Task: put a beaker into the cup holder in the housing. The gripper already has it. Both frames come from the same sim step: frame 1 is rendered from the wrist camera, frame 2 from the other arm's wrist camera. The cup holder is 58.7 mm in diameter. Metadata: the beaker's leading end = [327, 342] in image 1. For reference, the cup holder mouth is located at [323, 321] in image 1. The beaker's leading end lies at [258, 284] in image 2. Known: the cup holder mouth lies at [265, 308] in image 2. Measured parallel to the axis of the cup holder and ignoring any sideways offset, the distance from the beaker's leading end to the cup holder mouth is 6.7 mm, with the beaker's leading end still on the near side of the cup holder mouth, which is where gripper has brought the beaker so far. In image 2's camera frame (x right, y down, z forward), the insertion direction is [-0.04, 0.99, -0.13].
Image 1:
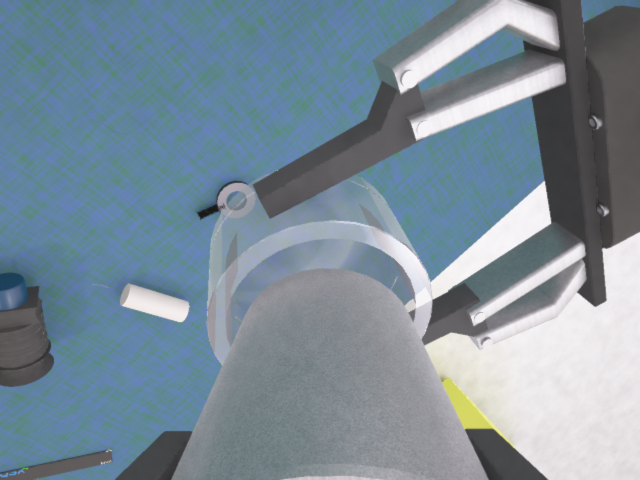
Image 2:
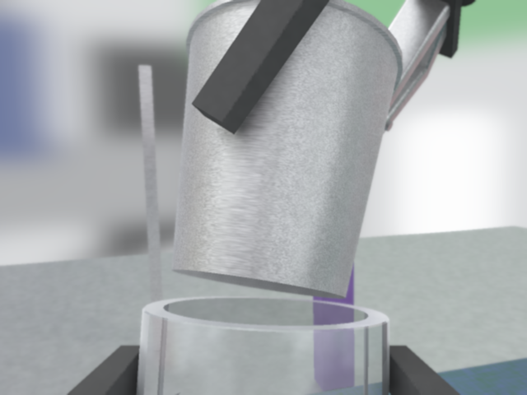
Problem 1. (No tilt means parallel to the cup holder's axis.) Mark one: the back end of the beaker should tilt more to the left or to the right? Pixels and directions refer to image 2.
left

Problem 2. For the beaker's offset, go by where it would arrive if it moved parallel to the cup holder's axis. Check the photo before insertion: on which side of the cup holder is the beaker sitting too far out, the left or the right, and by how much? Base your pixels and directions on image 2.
The left, 2.5 mm

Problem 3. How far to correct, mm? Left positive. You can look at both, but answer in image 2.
-2.5 mm

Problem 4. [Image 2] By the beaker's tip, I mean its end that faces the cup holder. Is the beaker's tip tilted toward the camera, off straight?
Yes.

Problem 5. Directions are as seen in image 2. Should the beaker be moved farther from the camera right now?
No

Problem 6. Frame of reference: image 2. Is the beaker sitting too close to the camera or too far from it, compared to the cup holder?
Too far

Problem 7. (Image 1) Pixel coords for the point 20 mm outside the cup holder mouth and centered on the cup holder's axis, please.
[334, 368]

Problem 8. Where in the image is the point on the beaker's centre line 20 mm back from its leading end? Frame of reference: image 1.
[327, 391]

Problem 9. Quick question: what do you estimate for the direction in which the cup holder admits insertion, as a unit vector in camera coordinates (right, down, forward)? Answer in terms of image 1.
[-0.15, -0.51, 0.85]

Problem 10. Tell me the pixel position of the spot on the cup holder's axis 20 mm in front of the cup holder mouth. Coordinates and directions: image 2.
[268, 240]

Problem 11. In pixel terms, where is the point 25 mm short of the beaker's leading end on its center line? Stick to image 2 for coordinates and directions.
[270, 204]

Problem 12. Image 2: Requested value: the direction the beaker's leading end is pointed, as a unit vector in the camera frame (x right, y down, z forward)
[-0.15, 0.96, -0.25]

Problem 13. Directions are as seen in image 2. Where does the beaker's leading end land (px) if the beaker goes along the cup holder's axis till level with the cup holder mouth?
[257, 308]

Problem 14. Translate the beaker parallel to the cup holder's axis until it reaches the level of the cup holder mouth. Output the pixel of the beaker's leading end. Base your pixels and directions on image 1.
[323, 327]

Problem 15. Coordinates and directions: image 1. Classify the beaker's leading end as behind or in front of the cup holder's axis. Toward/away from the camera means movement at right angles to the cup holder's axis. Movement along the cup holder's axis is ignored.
behind

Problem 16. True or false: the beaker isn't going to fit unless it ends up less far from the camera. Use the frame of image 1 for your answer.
True
